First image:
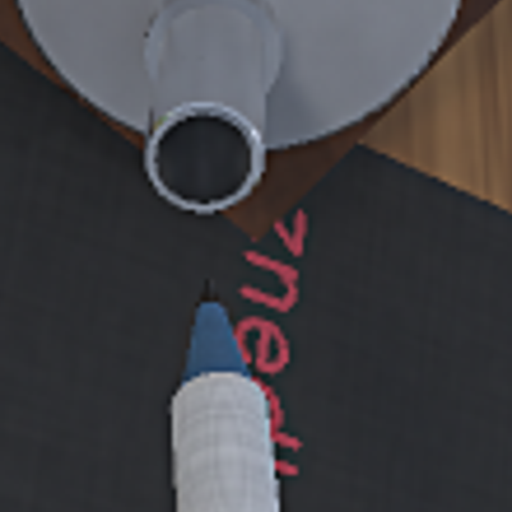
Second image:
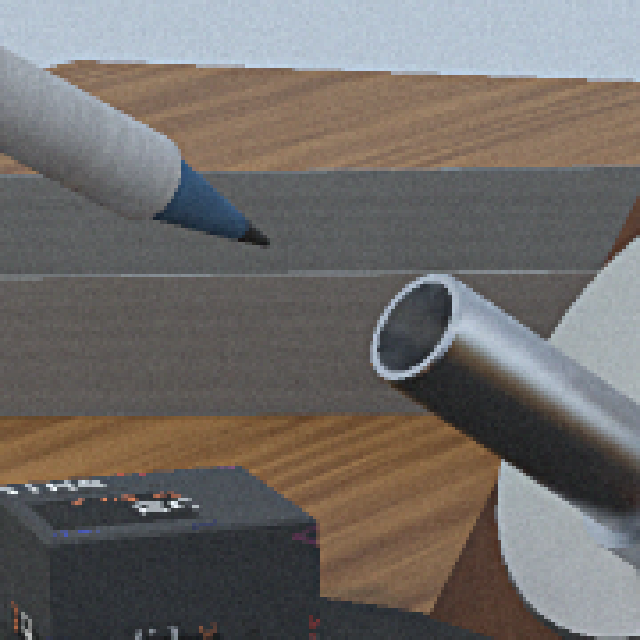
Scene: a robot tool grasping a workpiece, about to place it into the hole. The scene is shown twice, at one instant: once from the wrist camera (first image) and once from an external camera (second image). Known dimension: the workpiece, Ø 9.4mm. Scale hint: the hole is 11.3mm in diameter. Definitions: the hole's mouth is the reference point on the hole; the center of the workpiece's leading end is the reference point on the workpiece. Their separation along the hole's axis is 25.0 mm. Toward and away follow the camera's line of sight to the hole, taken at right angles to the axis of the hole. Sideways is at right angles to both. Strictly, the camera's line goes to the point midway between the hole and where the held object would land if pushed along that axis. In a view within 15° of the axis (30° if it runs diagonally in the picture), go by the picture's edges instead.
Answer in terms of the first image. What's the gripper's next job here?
Swing the workpiece's rear end 6 deg left and 12 deg towards the camera, pivoting on its leading end. Move the workpiece 1.6 mm left and 4.0 mm towards the camera. Then guide it straight in.
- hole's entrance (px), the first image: [203, 159]
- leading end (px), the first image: [208, 282]
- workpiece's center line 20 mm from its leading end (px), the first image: [218, 406]
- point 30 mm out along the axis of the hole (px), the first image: [193, 267]
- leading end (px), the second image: [266, 243]
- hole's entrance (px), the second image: [414, 327]
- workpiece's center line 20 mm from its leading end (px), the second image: [148, 179]
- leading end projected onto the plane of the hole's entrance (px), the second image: [425, 349]
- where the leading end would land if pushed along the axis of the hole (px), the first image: [214, 191]
